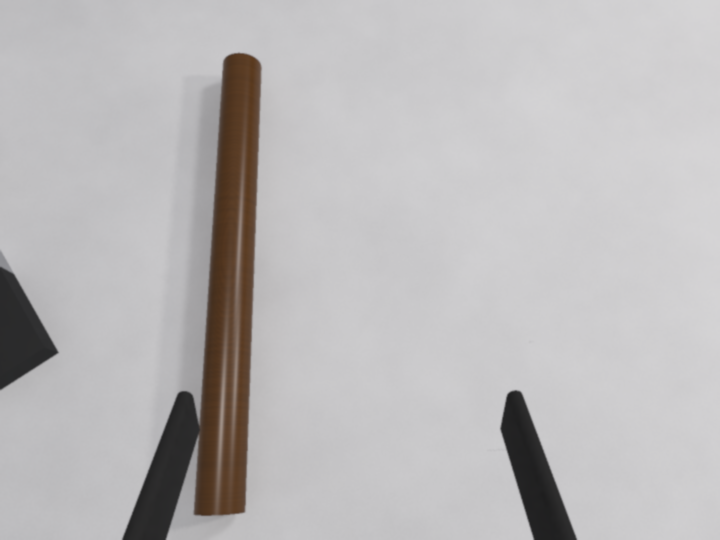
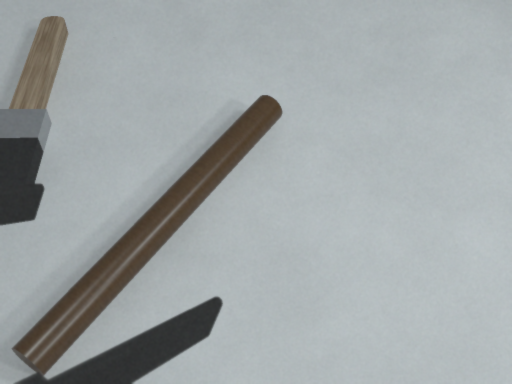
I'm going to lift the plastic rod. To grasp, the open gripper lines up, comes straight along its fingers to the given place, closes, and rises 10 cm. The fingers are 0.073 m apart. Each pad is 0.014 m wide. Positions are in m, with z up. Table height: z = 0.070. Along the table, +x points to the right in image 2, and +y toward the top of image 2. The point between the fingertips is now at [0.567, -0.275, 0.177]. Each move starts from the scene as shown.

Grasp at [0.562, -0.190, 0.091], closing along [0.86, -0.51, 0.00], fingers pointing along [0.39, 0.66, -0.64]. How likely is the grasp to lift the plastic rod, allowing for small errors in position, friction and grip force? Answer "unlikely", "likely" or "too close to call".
too close to call

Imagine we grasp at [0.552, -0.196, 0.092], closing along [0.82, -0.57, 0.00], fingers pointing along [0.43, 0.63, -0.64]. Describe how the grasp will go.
It slips out as the fingers close.

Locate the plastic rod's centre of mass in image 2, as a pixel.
[170, 212]

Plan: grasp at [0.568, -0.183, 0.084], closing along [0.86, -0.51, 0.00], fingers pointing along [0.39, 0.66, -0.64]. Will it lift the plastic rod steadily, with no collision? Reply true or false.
true

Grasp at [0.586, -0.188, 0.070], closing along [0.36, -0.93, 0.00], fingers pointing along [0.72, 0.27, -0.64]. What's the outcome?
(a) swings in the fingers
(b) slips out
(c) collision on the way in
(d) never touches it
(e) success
c

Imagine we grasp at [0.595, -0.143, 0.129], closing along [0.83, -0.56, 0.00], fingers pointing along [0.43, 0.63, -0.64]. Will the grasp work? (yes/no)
no

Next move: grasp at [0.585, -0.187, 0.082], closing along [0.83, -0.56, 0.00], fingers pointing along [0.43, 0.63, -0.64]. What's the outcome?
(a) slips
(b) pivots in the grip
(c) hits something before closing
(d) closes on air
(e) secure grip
e
